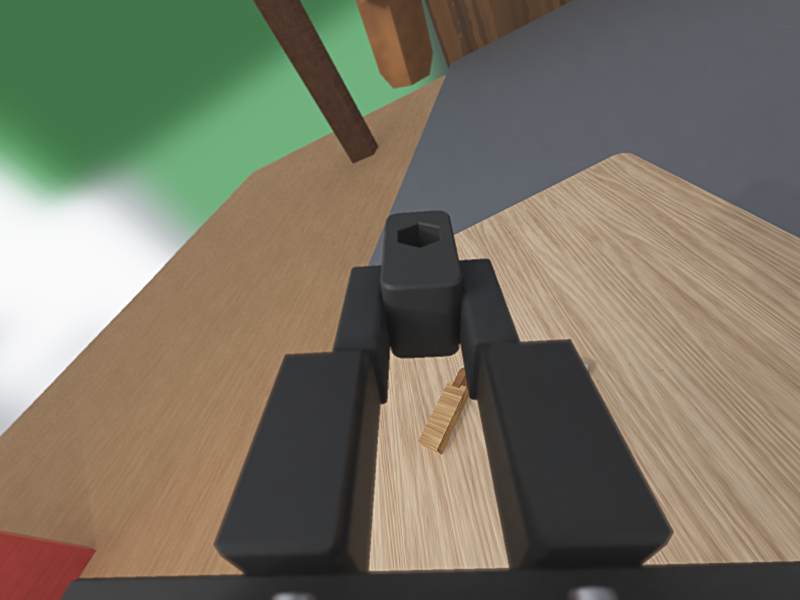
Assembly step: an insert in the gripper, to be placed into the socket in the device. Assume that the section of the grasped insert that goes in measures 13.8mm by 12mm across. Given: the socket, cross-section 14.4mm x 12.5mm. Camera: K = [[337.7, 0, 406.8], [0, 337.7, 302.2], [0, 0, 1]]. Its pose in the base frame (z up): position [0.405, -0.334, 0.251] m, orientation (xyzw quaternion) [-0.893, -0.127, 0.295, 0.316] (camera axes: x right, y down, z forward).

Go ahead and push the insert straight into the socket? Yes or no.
No. Swing the insert's rear end 14° right and 8° to the far side, pivoting on its tip. Shift the insert 2 mm to the near side. Then guide it straight in.
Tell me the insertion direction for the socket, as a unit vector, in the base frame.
[-0.31, -0.23, -0.92]
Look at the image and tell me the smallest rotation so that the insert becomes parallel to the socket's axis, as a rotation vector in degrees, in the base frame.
[-13, 9, 2]
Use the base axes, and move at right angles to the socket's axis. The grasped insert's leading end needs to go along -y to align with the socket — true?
yes
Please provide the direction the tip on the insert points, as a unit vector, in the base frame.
[-0.17, 0.00, -0.99]
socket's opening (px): (419, 234)
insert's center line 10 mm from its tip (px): (396, 25)
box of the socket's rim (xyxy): [398, 223, 440, 246]
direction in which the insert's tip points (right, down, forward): [0.31, 0.62, 0.72]
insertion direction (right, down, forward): [0.07, 0.75, 0.66]
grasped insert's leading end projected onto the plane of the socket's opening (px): (419, 231)
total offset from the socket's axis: 2 mm
